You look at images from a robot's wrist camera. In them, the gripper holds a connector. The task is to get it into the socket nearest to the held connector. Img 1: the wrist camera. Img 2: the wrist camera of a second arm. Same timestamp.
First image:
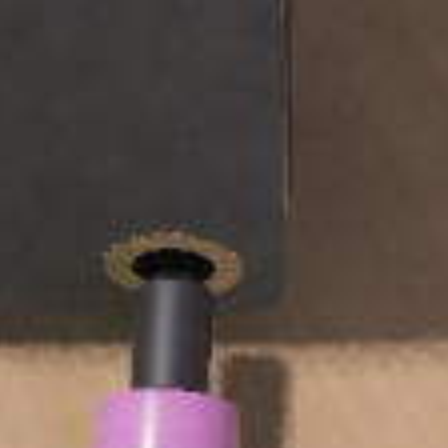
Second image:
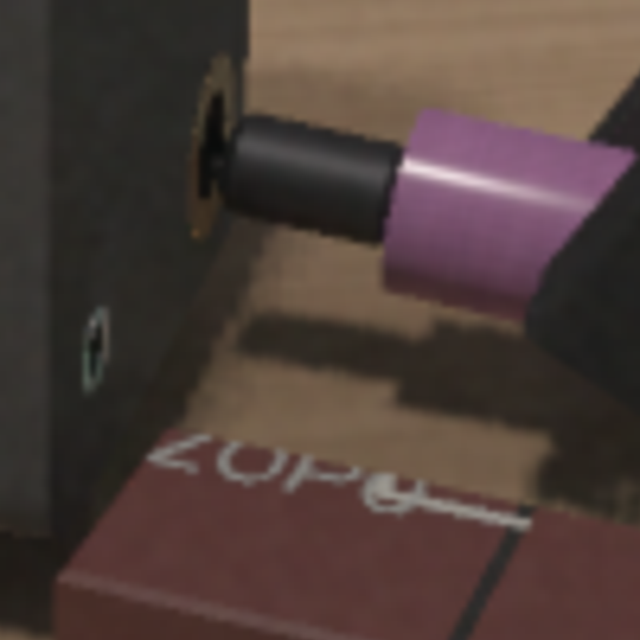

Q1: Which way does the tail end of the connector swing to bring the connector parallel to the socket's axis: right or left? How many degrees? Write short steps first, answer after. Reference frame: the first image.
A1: Leading end at [176, 283]
10 mm back along its center line: [171, 372]
If it were straight, that would be at [172, 369]
The difference has a component of 1.5 px left
At about 9.72 px/mm, that's 1.5 / 9.72 = 0.2 mm
Its tail end leans asin(0.2 / 10) = 1° that way, so its leading end points right
=> right, 1°

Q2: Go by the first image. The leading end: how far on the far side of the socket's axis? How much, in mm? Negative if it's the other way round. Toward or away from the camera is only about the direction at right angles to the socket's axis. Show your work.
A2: The first image: leading end at [176, 283], socket at [173, 267]
The second image: leading end at [227, 159], socket at [211, 146]
Let g be the gap along the axis, d the offset away from the first image's camera, and s the offset to the right in the first image
s ≈ 0.4 mm
In the first image it looks 1.6 mm out along the axis: 0.89 g + 0.46 d = 1.6
In the second image it looks 0.8 mm across the axis (down is positive): 0.94 d - 0.35 s = 0.8
Solving: g = 1.3 mm, d = 1.0 mm
=> 1.0
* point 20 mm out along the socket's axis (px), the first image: [165, 446]
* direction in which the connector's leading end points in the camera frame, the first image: [0.02, -0.95, 0.32]
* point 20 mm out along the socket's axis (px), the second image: [470, 179]
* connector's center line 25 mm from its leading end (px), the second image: [549, 231]
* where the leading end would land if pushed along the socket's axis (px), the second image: [211, 157]
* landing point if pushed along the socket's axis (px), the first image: [176, 272]
